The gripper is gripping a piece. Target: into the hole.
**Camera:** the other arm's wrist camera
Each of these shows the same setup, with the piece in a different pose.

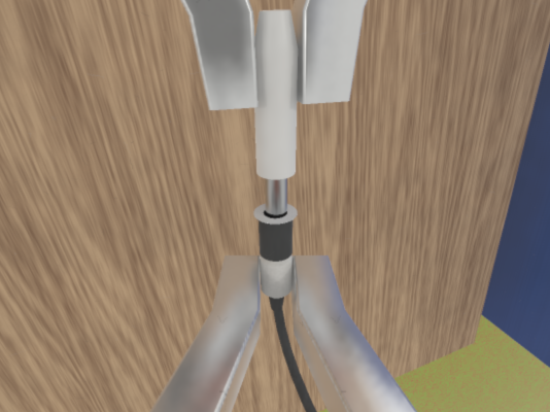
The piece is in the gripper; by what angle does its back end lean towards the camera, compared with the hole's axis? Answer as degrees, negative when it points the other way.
-0.2
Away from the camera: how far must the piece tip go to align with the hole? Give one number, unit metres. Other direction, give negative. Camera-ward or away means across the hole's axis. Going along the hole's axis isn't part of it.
0.0000
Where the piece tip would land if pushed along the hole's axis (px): [276, 212]
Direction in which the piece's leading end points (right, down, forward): [0.03, 0.86, 0.50]

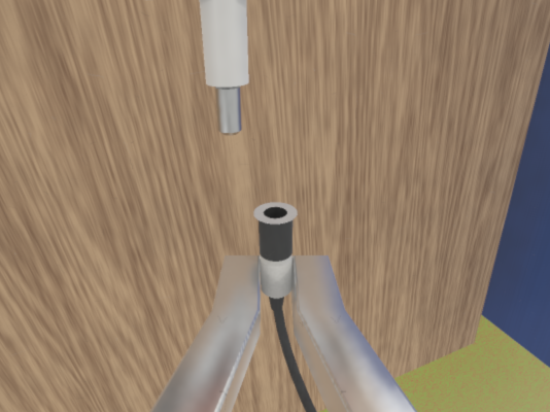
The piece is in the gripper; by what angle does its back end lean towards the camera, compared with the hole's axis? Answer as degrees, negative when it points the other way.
-0.9
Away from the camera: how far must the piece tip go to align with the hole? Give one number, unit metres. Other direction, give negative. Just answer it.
-0.0024
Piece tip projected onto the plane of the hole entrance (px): [235, 209]
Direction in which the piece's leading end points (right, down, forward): [0.02, 0.87, 0.49]

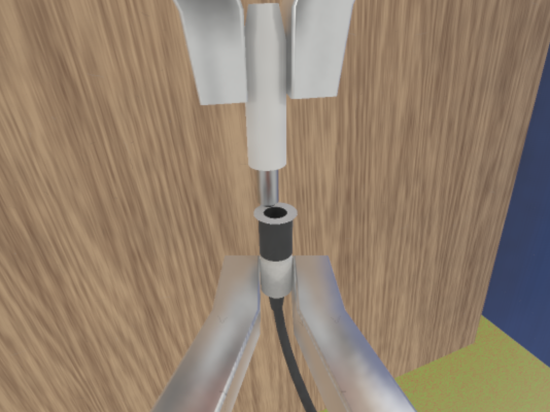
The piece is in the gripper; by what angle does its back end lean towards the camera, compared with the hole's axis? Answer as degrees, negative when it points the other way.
0.0
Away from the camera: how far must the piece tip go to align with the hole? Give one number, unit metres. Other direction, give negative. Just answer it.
-0.0025
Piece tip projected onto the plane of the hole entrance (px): [268, 207]
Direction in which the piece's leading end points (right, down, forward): [0.03, 0.86, 0.51]

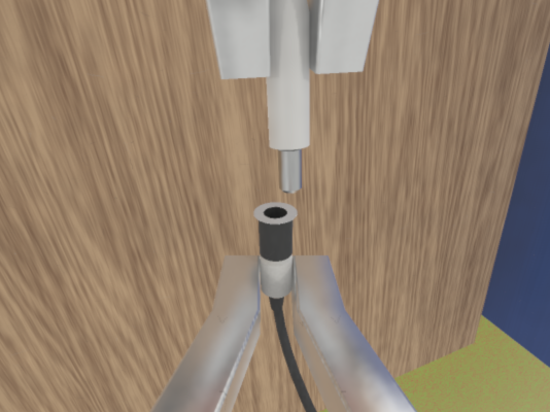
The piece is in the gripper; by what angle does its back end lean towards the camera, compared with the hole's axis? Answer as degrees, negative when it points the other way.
-6.5
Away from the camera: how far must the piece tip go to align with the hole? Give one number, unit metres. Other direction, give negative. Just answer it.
0.0011
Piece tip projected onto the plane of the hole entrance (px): [290, 214]
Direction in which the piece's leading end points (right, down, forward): [0.06, 0.91, 0.40]

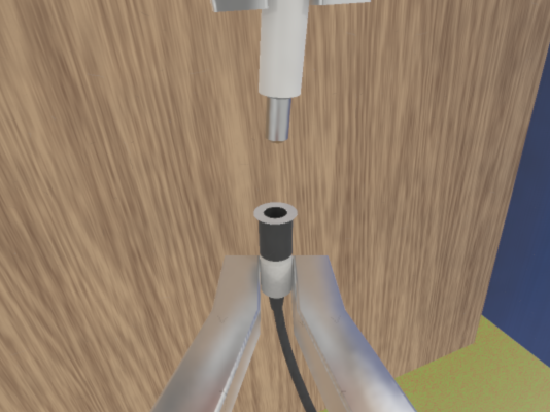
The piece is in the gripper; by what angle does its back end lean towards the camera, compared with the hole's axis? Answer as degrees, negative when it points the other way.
1.5
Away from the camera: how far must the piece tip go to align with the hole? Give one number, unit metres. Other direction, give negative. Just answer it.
-0.0025
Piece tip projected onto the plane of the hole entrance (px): [277, 207]
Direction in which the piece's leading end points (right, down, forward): [-0.04, 0.85, 0.53]

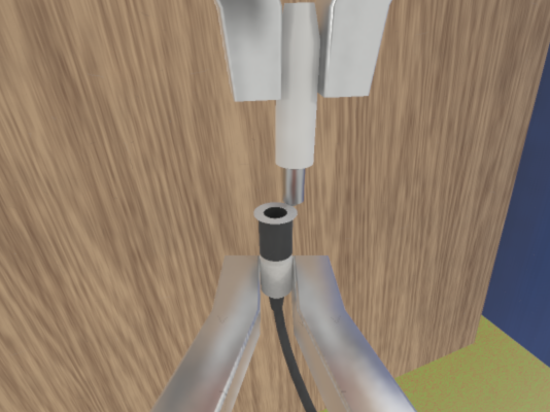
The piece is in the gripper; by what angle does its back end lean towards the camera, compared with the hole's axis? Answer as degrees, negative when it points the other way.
-1.2
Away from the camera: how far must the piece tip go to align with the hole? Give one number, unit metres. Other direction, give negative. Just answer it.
-0.0031
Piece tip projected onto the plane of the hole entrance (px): [292, 206]
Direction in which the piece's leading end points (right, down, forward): [0.02, 0.87, 0.49]

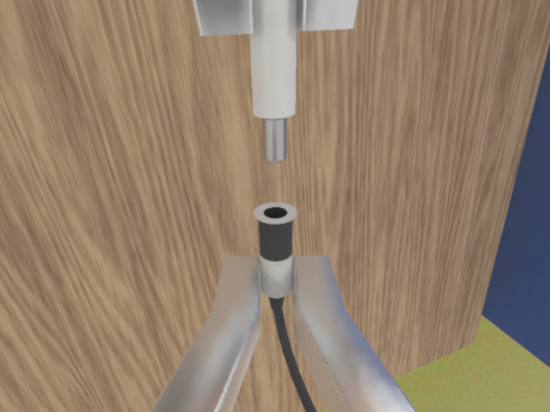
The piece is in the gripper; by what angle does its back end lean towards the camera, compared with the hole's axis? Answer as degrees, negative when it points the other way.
0.0
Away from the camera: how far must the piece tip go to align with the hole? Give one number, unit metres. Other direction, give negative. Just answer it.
0.0000
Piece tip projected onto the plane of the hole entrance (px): [275, 212]
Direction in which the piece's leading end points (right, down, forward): [0.03, 0.86, 0.51]

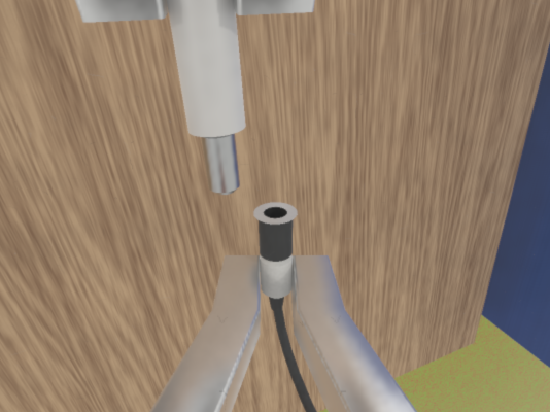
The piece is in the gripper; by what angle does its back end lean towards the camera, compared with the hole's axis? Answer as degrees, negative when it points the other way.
-0.4
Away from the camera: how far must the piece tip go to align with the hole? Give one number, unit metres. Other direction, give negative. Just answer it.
0.0232
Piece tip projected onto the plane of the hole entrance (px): [232, 272]
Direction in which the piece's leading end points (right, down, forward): [0.07, 0.86, 0.50]
